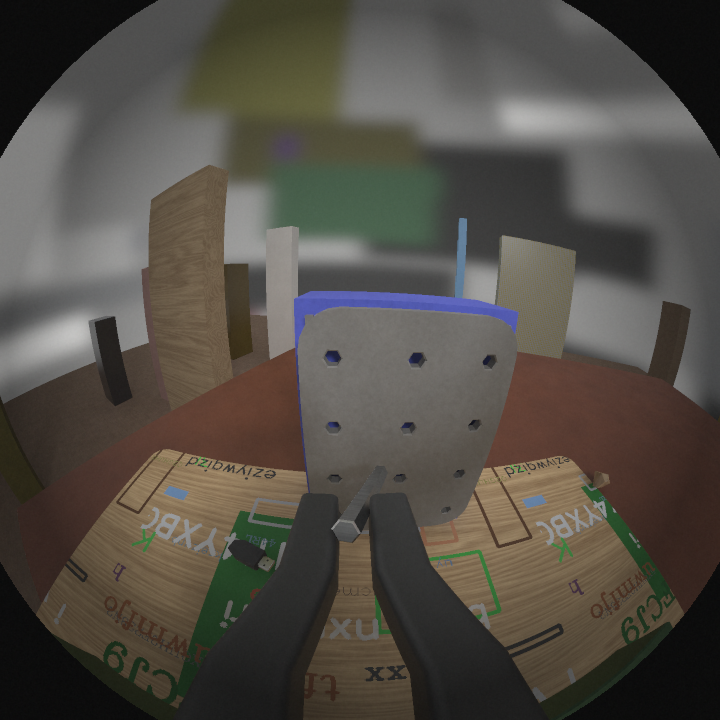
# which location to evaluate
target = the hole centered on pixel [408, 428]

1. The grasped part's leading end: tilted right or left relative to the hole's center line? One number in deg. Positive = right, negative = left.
6
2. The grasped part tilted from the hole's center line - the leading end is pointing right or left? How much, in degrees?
Right, 6°
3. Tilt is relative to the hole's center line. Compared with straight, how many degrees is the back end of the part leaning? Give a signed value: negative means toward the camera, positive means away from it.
-33°
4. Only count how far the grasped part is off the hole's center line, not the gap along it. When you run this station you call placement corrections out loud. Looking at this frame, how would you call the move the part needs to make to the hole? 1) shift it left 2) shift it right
2
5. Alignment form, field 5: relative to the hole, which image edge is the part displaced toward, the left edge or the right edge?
Left edge
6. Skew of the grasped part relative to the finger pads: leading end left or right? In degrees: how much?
Right, 13°
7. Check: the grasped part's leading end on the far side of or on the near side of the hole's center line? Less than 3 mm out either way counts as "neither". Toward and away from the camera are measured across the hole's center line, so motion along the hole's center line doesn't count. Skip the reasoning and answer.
Far side
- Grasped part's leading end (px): x=380, y=472
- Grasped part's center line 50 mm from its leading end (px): x=350, y=523
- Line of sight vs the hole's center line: 37°
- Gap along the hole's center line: 12 mm
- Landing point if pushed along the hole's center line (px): x=377, y=453
